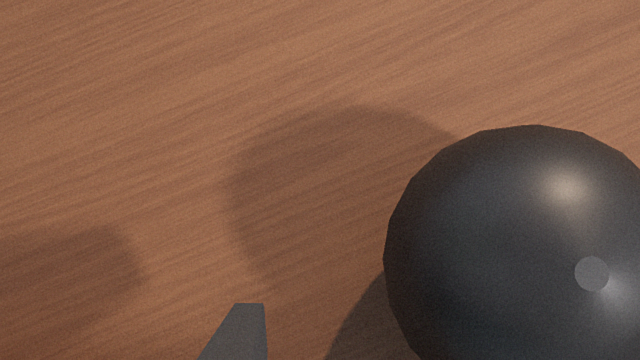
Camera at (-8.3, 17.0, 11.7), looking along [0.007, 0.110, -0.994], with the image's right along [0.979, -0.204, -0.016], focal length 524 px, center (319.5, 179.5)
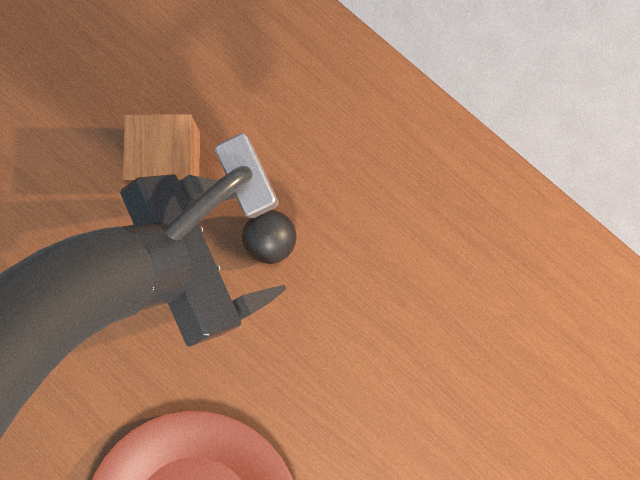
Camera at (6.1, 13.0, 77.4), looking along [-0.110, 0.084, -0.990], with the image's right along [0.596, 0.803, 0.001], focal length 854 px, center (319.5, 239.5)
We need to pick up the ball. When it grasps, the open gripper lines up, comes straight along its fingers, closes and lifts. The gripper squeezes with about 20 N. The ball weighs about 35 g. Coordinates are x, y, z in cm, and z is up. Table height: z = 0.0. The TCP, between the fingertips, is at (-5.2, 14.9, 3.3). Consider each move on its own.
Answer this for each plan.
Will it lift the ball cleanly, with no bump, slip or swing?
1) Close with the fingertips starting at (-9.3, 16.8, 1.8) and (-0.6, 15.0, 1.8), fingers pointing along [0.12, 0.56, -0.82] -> Yes
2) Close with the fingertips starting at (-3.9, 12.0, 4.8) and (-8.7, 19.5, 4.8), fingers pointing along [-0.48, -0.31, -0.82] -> No
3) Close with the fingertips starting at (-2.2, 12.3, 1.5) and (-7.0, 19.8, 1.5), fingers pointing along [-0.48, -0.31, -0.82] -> Yes
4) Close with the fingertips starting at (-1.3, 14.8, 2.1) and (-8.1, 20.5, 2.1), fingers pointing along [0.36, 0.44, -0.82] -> Yes
